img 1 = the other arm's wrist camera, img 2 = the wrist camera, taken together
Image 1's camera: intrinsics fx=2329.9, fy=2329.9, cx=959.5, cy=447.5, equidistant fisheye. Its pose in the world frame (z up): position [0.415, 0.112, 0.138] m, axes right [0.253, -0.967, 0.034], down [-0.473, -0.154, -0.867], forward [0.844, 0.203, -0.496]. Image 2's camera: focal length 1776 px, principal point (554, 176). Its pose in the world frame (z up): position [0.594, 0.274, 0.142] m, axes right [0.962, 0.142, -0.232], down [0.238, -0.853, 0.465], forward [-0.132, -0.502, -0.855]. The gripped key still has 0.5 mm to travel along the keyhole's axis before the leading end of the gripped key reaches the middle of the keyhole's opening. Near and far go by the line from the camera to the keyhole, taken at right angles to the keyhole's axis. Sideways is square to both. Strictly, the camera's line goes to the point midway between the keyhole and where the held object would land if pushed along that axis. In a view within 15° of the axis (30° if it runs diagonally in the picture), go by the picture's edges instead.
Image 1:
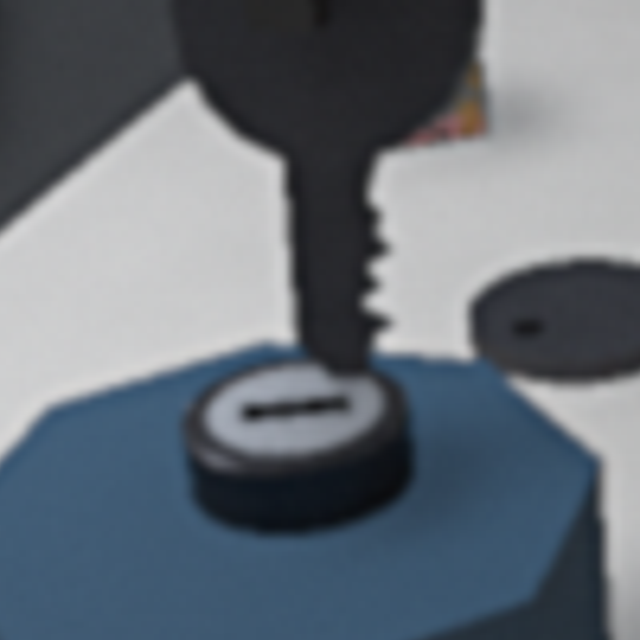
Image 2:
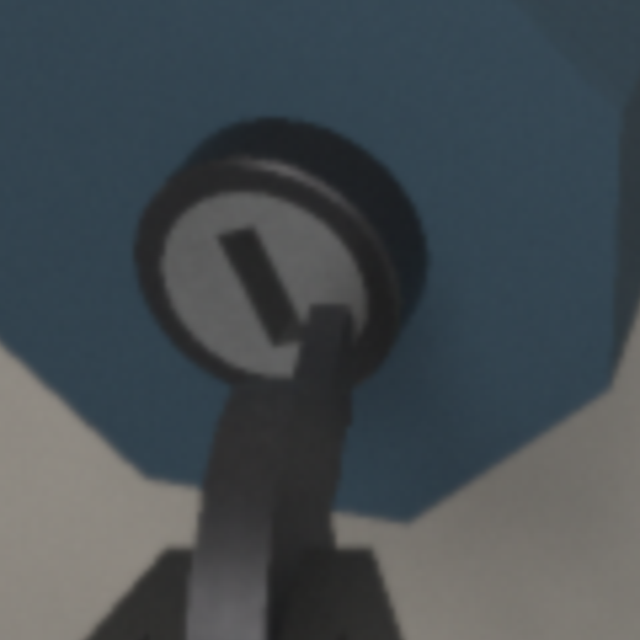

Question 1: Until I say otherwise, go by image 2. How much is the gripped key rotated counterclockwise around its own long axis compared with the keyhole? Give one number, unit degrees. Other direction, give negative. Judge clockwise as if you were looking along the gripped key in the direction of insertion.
-21.2
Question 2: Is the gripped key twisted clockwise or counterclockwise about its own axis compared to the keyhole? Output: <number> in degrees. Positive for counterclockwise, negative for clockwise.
-21.2
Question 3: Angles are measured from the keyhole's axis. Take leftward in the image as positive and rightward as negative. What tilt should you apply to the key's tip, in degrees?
-9.4°
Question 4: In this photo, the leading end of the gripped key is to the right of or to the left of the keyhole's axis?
right
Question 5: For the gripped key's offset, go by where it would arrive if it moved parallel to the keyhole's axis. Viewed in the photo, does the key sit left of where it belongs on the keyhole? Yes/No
No
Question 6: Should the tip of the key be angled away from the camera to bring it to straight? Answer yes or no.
no
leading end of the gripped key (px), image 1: (349, 376)
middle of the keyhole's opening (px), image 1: (294, 409)
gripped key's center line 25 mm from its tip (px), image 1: (330, 81)
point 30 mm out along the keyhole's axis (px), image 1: (259, 68)
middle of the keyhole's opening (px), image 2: (263, 287)
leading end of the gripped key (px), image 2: (337, 338)
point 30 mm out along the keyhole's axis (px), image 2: (57, 575)
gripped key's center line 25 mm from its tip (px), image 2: (287, 564)
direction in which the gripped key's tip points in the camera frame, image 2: [0.00, -0.42, 0.91]
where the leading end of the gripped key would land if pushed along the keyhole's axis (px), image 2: (340, 334)
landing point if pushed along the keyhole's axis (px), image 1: (349, 381)
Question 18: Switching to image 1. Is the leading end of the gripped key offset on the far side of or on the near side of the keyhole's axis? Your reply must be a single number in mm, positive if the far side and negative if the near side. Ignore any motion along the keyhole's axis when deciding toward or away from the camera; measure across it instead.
3.7
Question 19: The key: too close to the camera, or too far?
Too far
